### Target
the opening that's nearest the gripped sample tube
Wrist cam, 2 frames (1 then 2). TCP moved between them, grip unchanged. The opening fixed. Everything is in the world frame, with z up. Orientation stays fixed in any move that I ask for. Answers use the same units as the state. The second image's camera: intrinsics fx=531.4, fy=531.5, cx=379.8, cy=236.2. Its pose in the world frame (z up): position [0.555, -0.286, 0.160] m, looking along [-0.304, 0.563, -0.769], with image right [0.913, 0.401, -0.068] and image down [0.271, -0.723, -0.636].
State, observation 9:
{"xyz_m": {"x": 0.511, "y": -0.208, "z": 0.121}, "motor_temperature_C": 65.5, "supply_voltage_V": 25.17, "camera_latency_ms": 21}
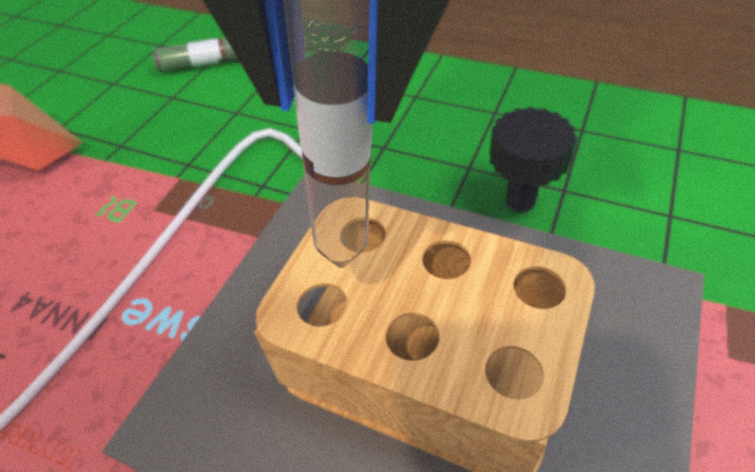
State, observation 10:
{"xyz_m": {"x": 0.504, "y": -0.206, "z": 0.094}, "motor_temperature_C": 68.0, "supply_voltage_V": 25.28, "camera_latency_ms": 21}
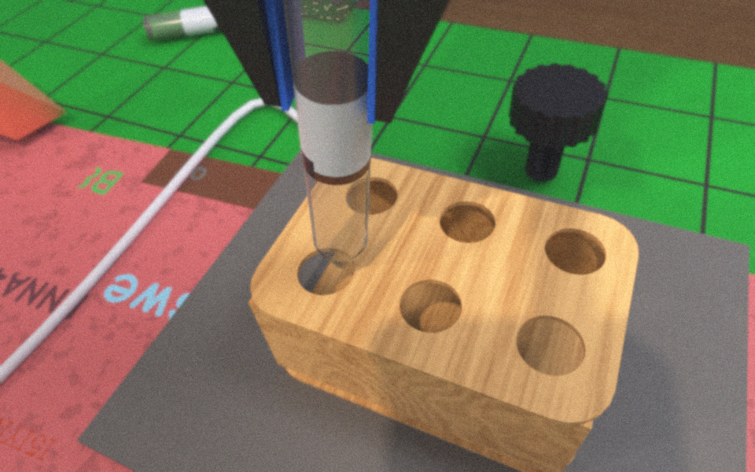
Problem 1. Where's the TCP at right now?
{"x": 0.504, "y": -0.206, "z": 0.094}
